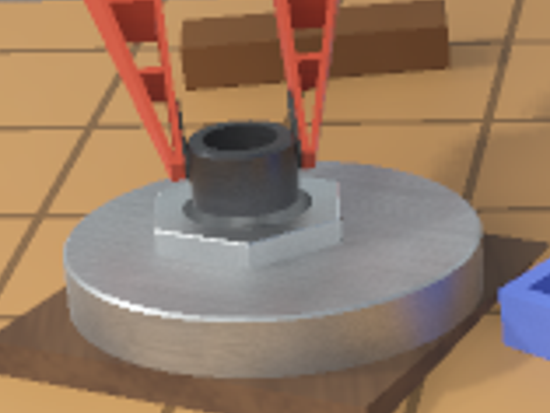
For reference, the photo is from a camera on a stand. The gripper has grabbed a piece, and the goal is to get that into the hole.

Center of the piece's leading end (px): [246, 197]
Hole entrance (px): [247, 204]
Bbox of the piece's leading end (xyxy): [192, 178, 299, 217]
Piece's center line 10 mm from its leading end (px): [242, 155]
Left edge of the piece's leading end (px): [192, 201]
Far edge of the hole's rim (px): [245, 181]
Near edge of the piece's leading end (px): [248, 217]
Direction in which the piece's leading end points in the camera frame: [0.02, 0.86, 0.50]
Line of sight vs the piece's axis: 69 degrees
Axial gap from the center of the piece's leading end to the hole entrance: 1.3 mm
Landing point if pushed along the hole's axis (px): [246, 203]
